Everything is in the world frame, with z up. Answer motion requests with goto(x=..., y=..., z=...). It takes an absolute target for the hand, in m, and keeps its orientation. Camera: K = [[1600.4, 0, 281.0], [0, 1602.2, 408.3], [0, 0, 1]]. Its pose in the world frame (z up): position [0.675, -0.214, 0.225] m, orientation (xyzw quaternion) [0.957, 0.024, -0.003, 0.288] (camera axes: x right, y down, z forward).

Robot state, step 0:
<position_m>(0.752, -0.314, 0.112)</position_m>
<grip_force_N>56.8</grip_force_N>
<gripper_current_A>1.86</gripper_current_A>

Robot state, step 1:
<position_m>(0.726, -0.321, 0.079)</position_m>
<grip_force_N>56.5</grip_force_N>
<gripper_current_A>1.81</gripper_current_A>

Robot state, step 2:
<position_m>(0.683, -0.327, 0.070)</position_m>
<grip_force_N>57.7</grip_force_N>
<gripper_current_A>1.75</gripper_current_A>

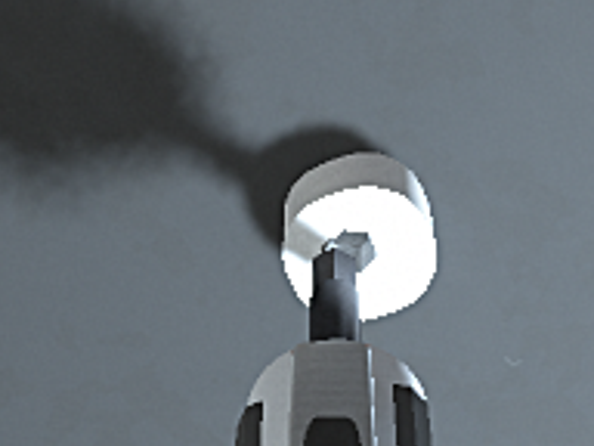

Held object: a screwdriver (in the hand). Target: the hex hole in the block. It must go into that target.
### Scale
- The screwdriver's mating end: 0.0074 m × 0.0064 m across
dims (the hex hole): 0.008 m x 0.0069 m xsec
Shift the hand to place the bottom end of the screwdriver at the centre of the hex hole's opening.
goto(x=0.686, y=-0.326, z=0.068)

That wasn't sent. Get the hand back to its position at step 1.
goto(x=0.726, y=-0.321, z=0.079)

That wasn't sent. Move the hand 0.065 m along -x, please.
goto(x=0.618, y=-0.327, z=0.070)
